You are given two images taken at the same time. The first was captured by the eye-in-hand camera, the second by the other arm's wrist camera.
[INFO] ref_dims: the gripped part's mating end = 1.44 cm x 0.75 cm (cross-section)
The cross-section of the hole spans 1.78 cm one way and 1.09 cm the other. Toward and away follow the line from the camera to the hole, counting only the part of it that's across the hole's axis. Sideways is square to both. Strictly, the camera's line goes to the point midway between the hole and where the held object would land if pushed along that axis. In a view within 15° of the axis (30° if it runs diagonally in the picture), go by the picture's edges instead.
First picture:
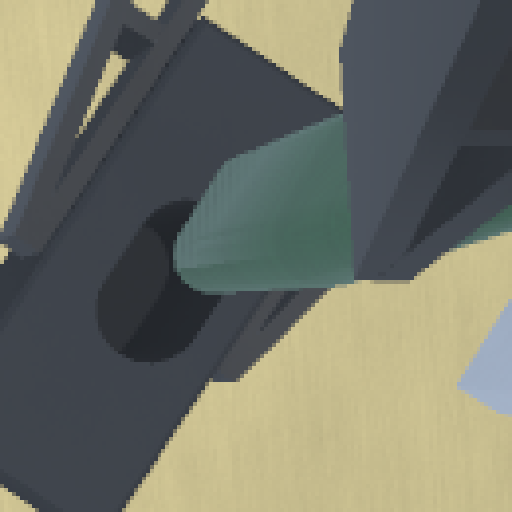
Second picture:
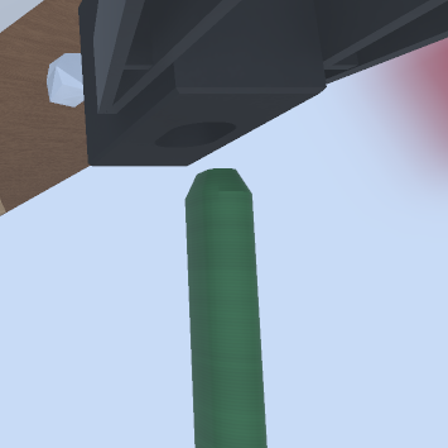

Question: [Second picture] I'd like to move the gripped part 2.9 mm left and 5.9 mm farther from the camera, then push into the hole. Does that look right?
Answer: Not yet. Tilt the gripped part's back end 3.1° right, pivoting on its leading end. Turn it 2.4° clockwise, as seen from its back end. Then make that move, and push it straight in.
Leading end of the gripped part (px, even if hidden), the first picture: x=224, y=225
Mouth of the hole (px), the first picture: x=168, y=281
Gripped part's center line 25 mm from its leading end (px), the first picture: x=275, y=213
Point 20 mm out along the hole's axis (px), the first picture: x=213, y=274
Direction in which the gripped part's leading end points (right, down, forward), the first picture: [0.05, -0.05, 1.00]
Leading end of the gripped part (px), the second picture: x=216, y=172
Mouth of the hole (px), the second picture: x=193, y=135
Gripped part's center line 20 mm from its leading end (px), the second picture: x=222, y=298
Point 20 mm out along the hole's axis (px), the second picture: x=205, y=251
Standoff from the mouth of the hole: 7.9 mm
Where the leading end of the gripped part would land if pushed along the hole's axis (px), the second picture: x=210, y=125
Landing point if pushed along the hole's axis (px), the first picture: x=206, y=229

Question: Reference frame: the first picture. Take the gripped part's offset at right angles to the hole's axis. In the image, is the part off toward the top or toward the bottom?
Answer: Top

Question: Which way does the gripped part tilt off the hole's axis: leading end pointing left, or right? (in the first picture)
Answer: Right
